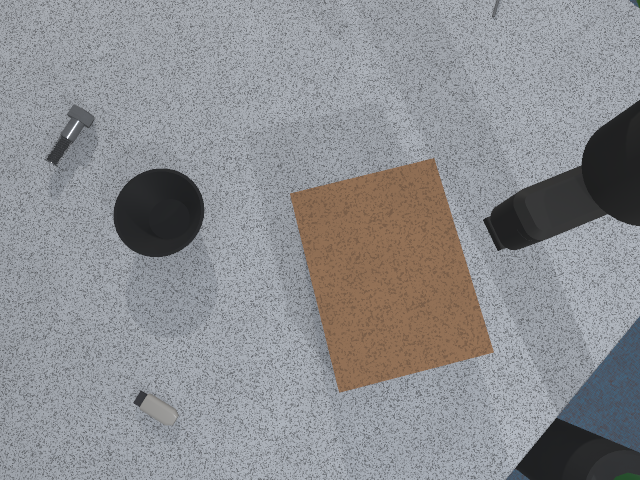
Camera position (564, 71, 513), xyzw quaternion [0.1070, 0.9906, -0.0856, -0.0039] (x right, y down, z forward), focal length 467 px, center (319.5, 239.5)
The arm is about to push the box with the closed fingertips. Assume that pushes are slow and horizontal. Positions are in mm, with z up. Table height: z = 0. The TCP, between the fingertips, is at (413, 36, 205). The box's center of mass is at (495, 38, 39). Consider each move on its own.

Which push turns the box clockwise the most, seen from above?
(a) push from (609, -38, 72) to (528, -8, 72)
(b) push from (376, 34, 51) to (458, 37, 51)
(a)
